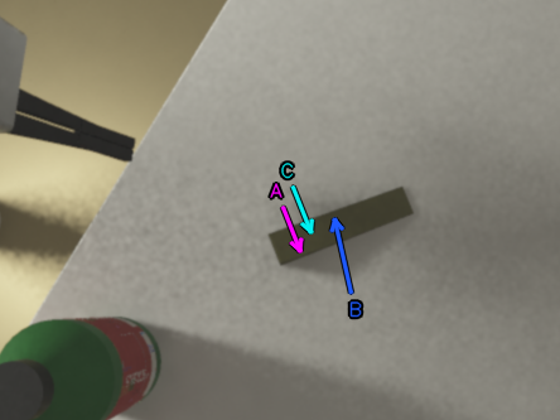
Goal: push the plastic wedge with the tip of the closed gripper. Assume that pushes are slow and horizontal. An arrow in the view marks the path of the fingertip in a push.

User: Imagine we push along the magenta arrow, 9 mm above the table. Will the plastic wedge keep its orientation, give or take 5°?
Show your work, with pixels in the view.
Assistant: The push goes from (283, 207) to (300, 250).
In the view, it goes mostly down.
The center of mass is at (324, 231).
The push's line passes left of the center of mass.
Pushing down, left of the center of mass, turns it counterclockwise.
Answer: No.
